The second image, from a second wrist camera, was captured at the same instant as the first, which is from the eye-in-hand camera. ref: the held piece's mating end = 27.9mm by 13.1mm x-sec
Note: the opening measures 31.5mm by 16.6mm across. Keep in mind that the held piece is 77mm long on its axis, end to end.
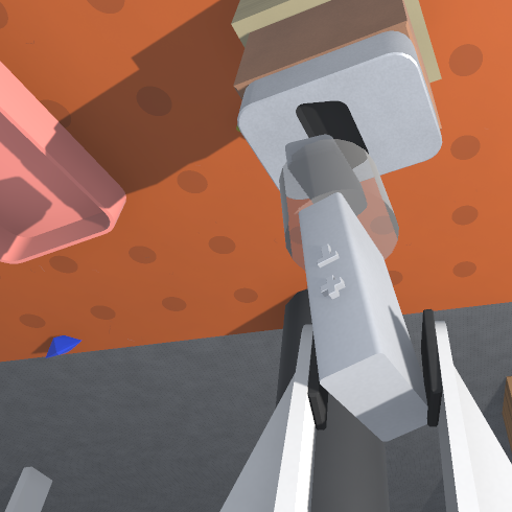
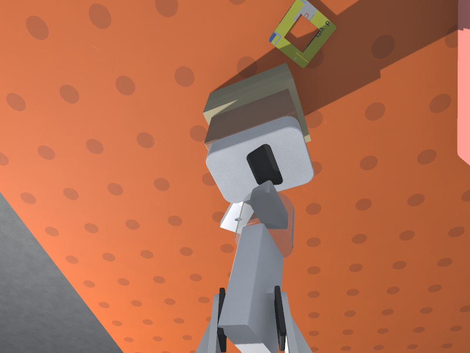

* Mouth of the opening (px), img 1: x=335, y=137
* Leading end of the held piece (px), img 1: x=327, y=169
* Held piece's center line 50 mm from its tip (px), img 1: x=357, y=293
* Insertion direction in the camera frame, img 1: [-0.06, -0.69, 0.72]
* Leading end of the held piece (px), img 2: x=269, y=199
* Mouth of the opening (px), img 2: x=264, y=167
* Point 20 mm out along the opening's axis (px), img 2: x=265, y=186
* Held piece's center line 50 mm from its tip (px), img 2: x=258, y=278
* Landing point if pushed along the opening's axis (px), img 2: x=267, y=175
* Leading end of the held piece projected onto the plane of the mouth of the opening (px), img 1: x=328, y=123

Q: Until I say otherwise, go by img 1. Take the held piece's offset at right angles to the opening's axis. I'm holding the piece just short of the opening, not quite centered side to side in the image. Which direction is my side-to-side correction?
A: Rightward.

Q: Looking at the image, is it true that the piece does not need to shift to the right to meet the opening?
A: No

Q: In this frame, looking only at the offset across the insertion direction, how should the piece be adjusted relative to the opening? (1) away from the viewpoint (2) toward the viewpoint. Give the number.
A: 1

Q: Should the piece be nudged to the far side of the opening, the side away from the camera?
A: Yes

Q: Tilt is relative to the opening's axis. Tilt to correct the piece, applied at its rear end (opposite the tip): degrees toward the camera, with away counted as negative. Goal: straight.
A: -4°

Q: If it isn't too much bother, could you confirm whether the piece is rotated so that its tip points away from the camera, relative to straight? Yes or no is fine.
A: Yes

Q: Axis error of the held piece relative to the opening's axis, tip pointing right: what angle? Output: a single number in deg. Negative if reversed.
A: -8

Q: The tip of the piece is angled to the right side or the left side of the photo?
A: It is angled to the left side.

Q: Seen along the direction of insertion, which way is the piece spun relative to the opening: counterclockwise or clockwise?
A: It's spun counterclockwise.

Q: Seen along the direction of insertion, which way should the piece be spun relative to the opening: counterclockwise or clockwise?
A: It should be spun clockwise.

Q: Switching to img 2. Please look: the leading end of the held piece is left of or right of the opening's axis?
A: Right
